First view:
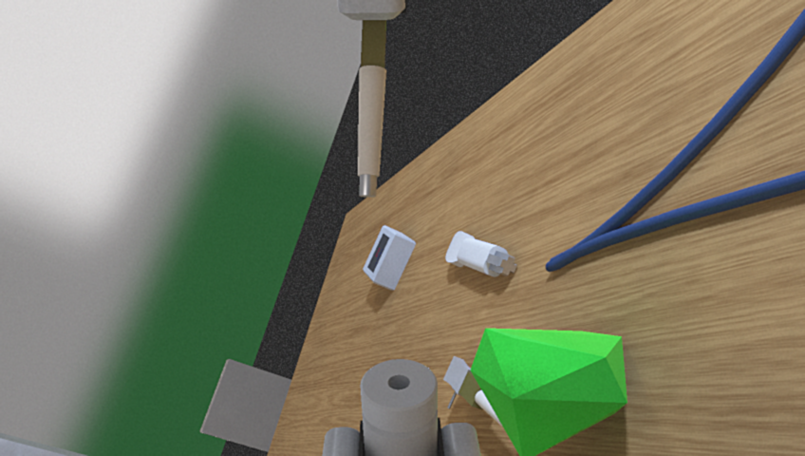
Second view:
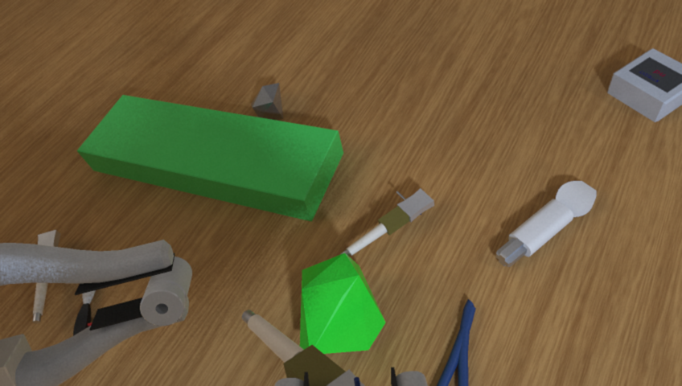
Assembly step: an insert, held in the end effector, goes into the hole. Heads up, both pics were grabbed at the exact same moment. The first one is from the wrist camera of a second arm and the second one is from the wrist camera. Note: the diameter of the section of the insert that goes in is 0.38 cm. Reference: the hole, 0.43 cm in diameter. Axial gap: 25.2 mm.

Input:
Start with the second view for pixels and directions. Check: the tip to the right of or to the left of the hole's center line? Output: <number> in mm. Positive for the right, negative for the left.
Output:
27.1
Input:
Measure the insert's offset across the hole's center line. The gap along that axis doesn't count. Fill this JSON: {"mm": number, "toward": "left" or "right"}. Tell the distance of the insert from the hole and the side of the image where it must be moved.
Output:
{"mm": 27.1, "toward": "left"}
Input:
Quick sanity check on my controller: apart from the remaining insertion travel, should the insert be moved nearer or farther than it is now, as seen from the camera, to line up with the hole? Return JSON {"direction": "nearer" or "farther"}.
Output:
{"direction": "farther"}
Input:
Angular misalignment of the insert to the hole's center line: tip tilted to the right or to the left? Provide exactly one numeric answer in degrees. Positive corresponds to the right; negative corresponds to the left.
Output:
-29
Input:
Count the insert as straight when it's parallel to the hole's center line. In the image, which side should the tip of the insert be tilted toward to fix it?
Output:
Right
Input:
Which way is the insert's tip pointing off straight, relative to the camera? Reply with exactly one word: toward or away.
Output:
away
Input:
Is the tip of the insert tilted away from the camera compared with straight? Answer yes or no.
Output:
yes
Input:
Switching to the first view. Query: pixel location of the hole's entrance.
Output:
[398, 382]
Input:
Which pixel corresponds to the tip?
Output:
[367, 196]
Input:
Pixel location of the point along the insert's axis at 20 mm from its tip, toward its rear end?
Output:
[371, 106]
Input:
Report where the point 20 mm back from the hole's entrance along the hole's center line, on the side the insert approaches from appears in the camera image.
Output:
[395, 292]
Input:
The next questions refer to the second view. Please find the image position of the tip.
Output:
[247, 315]
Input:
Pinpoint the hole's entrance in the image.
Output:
[161, 308]
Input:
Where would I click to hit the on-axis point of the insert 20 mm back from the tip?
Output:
[282, 346]
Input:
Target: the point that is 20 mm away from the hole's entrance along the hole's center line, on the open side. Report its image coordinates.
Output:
[150, 343]
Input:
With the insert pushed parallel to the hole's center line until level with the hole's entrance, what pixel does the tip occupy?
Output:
[248, 274]
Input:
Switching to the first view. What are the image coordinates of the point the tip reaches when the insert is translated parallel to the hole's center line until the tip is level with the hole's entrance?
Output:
[372, 293]
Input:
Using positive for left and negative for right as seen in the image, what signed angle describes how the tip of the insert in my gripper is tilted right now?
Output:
5°
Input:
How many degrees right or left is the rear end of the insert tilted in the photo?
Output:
5° right.
